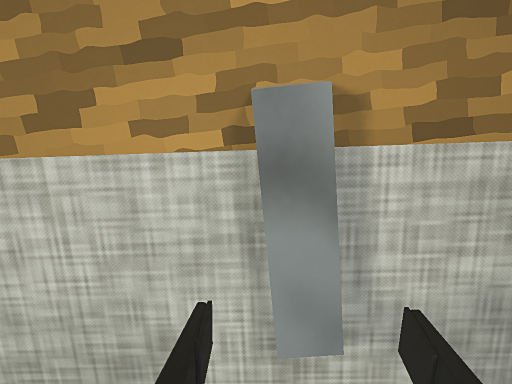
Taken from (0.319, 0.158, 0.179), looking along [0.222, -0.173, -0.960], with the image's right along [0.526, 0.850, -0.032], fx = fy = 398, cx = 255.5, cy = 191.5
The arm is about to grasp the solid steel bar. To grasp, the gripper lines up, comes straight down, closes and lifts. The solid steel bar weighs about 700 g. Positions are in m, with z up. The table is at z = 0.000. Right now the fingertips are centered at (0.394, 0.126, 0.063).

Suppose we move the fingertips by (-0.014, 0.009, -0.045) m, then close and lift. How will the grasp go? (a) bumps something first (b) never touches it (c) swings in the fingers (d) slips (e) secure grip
e
